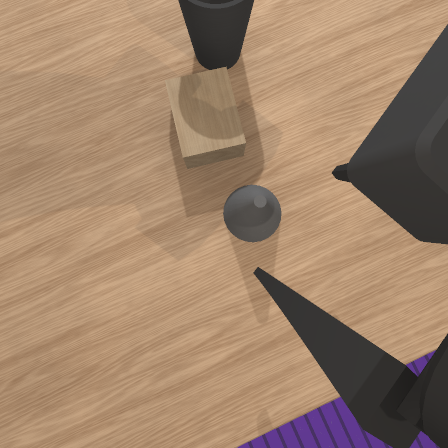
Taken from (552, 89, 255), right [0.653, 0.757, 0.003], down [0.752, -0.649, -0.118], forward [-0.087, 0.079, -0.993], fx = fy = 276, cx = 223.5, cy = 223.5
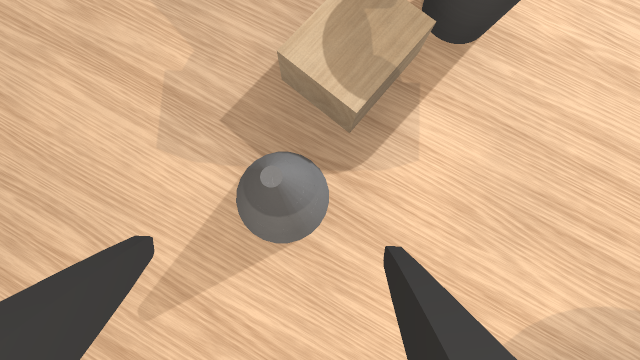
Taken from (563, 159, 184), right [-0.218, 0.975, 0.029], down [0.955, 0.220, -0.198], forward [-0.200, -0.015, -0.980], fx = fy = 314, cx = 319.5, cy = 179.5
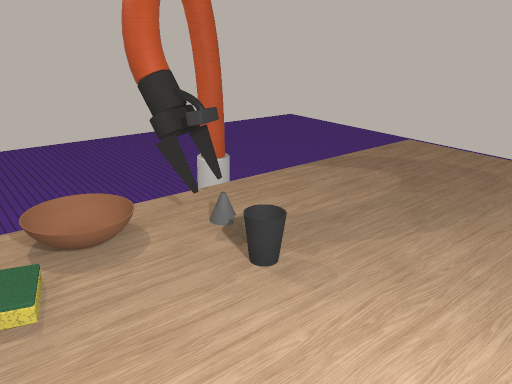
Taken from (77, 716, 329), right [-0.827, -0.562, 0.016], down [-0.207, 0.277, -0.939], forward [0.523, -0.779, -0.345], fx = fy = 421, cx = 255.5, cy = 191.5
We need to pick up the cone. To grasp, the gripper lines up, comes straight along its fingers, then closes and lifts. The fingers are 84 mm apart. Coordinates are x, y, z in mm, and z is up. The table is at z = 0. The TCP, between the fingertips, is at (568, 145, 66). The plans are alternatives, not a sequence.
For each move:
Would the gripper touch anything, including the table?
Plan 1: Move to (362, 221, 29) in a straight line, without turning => Yes
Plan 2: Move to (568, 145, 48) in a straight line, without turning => No
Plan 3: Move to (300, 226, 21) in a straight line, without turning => Yes
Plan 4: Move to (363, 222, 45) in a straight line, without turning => Yes
